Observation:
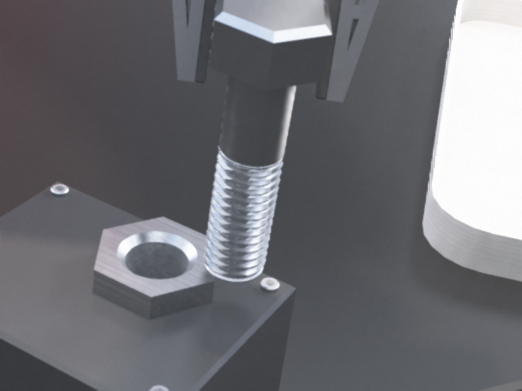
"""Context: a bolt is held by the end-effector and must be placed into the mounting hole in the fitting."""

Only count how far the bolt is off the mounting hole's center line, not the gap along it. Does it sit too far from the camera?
No.
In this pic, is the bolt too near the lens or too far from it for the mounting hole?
Too near
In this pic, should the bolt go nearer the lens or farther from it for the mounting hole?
Farther
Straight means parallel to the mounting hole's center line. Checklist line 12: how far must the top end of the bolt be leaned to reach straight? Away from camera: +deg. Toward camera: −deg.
3°
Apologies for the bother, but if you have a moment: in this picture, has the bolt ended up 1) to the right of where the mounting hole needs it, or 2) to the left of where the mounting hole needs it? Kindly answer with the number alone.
1
